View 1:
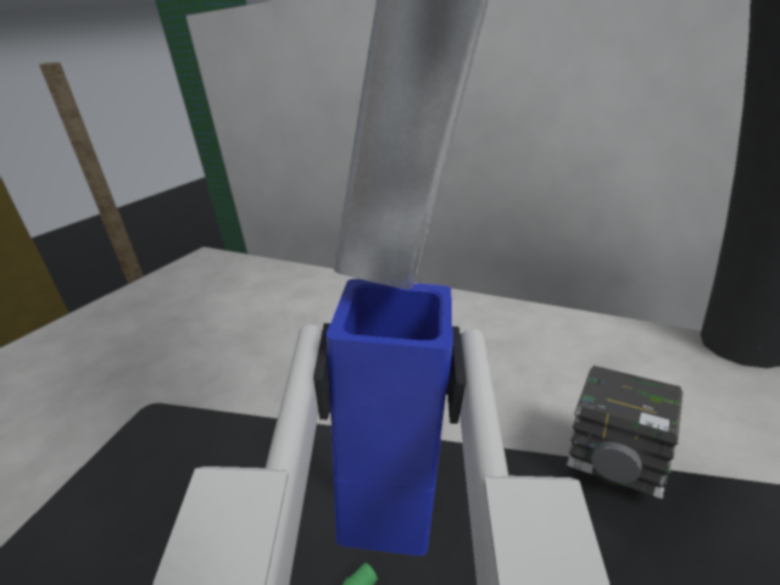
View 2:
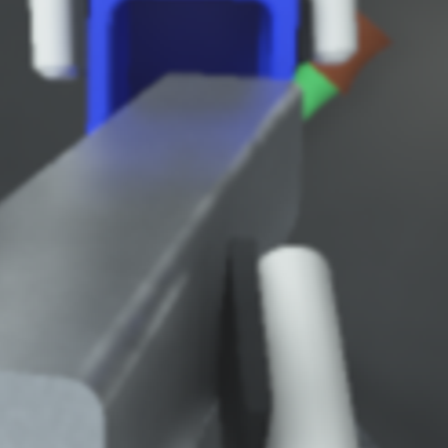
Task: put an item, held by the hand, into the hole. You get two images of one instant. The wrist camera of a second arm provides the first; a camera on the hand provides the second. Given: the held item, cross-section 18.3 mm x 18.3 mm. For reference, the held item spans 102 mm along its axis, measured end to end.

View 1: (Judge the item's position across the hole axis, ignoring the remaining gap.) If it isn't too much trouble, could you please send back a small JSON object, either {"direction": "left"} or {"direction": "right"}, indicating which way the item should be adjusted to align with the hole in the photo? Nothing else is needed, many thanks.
{"direction": "right"}

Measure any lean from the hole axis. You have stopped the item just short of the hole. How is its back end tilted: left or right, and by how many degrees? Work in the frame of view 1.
Right, 10°

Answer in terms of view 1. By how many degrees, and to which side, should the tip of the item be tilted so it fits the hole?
10° to the right

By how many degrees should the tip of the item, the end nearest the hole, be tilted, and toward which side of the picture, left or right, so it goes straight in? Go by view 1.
10° to the right

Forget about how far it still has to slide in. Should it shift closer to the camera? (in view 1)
Yes
